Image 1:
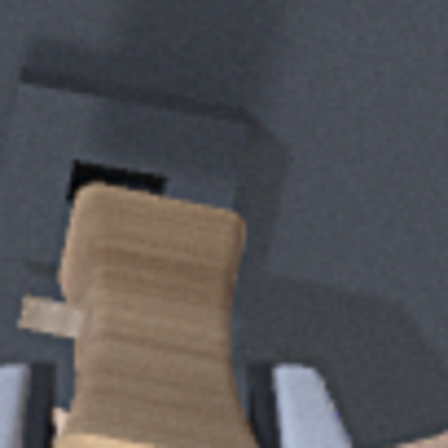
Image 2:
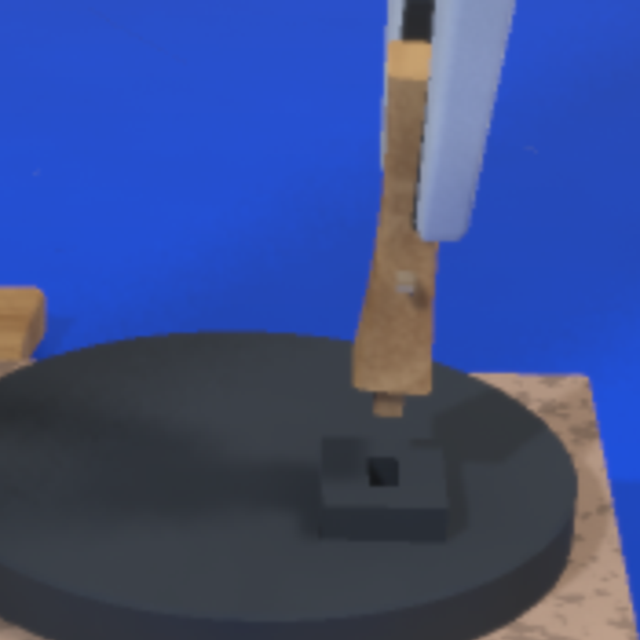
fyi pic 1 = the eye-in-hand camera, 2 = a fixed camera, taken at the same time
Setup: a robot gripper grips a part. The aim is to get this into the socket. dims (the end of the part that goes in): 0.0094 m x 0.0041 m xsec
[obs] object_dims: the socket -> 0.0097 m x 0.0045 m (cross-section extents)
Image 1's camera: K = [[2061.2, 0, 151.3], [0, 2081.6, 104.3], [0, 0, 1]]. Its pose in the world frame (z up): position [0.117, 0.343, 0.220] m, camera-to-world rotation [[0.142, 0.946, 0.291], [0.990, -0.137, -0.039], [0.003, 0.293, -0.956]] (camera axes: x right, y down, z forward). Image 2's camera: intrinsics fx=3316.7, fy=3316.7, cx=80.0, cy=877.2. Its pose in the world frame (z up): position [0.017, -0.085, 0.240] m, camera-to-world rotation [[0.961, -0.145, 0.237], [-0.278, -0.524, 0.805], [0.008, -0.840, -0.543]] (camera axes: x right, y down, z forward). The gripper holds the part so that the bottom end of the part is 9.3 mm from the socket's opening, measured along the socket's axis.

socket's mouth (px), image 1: (117, 189)
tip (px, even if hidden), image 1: (152, 230)
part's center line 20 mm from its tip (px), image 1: (152, 322)
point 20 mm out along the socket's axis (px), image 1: (114, 262)
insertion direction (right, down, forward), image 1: [0.00, -0.29, 0.96]
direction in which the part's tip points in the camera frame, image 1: [0.00, -0.34, 0.94]
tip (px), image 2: (387, 404)
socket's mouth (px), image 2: (383, 472)
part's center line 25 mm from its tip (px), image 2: (406, 244)
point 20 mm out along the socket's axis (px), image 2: (391, 346)
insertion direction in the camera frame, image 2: [-0.01, 0.84, 0.54]
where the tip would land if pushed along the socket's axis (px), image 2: (383, 461)
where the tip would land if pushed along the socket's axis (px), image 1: (152, 197)
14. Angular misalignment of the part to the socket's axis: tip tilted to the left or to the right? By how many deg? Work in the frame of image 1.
0 degrees
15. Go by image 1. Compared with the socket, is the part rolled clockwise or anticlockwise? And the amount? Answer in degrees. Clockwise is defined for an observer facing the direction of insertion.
2 degrees clockwise
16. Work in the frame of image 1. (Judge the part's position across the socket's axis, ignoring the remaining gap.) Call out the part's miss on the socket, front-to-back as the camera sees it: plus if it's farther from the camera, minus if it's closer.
+1 mm
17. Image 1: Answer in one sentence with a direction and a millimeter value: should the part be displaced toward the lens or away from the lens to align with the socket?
It should be displaced 1 mm toward the lens.
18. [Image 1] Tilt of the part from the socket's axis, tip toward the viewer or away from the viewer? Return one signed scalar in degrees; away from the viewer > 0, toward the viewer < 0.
-3
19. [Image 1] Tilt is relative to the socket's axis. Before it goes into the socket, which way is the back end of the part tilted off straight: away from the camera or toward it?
The back end is tilted 3° away from the camera.
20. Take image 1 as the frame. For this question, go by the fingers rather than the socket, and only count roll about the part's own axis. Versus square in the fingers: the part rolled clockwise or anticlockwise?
clockwise
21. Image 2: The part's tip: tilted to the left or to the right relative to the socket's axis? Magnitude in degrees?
3 degrees left
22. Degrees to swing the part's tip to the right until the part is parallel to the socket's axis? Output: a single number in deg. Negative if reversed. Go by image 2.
3
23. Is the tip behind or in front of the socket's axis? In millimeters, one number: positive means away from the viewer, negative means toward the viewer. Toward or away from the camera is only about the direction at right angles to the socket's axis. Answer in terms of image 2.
4
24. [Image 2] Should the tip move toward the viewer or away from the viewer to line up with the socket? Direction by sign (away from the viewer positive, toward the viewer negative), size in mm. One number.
-4
